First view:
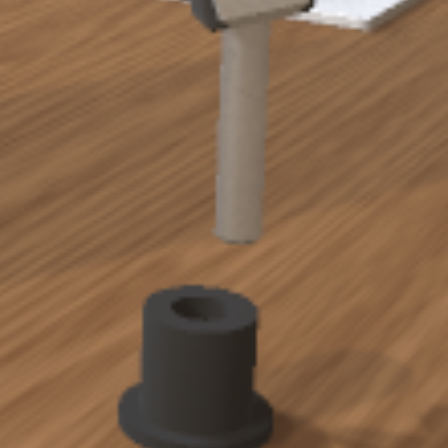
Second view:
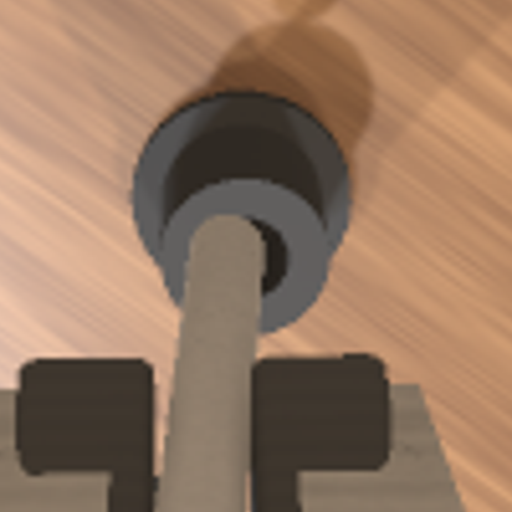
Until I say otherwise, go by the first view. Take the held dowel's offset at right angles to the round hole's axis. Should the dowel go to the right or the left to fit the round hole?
It should go to the left.
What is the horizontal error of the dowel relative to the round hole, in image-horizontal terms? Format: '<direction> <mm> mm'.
right 3 mm
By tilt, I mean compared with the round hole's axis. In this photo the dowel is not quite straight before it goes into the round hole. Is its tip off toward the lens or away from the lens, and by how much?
Toward the lens, 3°
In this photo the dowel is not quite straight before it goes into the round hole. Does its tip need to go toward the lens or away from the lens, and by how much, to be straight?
Away from the lens, 3°
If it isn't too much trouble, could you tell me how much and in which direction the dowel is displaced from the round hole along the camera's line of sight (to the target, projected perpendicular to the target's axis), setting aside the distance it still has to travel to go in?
2 mm away from the camera
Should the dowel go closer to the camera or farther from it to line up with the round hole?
Closer
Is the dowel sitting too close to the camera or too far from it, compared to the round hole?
Too far
